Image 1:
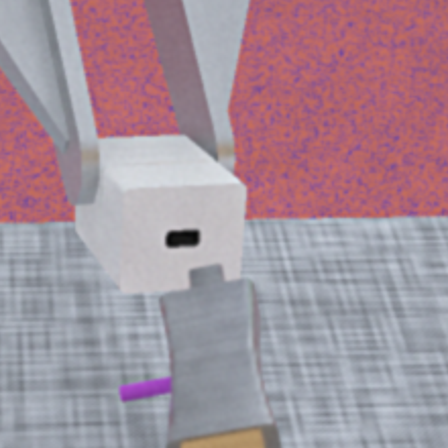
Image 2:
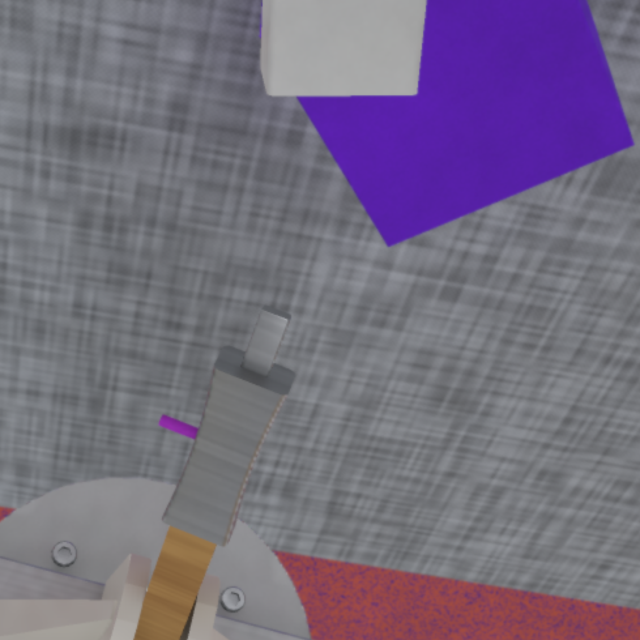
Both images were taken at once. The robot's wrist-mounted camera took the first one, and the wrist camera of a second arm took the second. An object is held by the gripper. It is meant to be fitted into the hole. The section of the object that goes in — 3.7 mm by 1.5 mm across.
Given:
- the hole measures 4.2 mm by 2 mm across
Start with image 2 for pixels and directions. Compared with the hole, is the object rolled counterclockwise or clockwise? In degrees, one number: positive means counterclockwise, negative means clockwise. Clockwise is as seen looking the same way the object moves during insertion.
15.7
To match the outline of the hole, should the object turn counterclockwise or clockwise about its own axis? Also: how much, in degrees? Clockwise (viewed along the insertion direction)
15.7° clockwise
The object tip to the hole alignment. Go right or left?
Right
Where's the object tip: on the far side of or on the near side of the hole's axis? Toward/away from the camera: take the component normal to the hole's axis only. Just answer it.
Near side
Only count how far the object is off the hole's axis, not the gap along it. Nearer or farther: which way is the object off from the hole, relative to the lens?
Nearer
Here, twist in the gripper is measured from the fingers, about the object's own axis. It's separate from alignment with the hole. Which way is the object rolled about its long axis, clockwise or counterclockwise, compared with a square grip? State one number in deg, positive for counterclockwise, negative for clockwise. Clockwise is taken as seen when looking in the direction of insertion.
10.1
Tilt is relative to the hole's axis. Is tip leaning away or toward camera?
toward
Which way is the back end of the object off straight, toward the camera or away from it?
Away from the camera, by 6.2°.
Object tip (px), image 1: (206, 271)
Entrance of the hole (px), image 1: (183, 238)
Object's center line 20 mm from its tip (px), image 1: (216, 368)
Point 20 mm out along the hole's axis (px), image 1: (236, 294)
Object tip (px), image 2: (276, 312)
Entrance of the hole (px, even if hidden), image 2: (335, 79)
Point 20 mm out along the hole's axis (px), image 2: (324, 249)
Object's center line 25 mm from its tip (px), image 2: (219, 466)
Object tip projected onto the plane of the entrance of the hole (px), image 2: (286, 91)
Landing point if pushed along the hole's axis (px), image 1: (139, 201)
